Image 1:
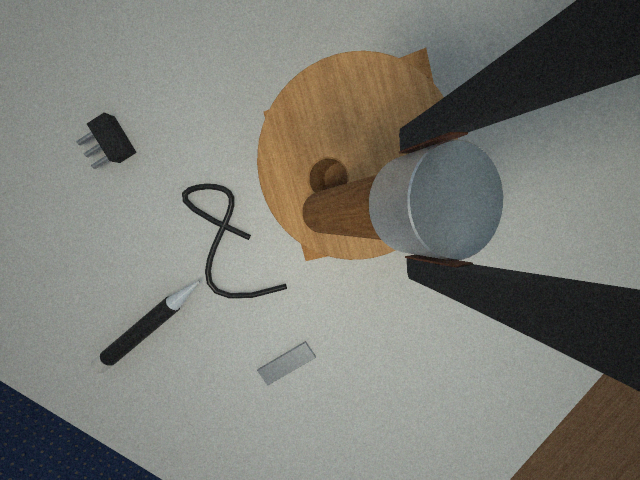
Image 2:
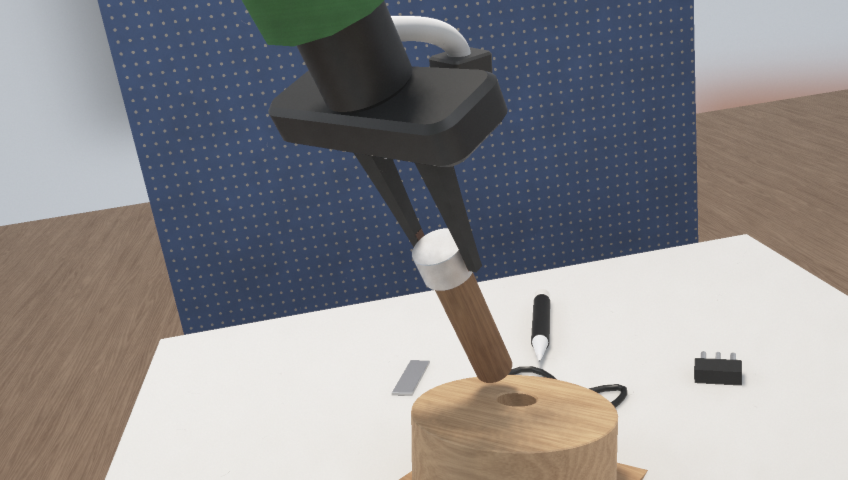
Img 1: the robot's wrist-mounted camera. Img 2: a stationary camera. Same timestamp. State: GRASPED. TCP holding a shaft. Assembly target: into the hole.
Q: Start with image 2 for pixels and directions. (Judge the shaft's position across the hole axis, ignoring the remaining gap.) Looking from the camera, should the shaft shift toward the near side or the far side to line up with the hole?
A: Near side
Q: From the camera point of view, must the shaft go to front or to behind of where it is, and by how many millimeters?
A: To front, 15 mm
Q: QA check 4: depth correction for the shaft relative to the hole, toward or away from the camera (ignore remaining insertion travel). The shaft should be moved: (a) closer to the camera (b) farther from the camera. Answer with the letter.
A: a
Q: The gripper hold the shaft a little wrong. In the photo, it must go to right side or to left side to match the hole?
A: Right side
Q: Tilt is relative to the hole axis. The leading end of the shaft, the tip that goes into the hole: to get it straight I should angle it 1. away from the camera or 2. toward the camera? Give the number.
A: 2
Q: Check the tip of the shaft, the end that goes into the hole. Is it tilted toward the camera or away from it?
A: Away from it
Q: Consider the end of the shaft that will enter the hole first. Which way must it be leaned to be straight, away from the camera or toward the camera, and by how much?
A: Toward the camera, 30°
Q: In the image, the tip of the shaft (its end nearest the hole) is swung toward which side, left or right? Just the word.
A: right
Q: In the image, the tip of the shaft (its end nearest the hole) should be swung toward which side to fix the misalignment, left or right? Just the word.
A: left
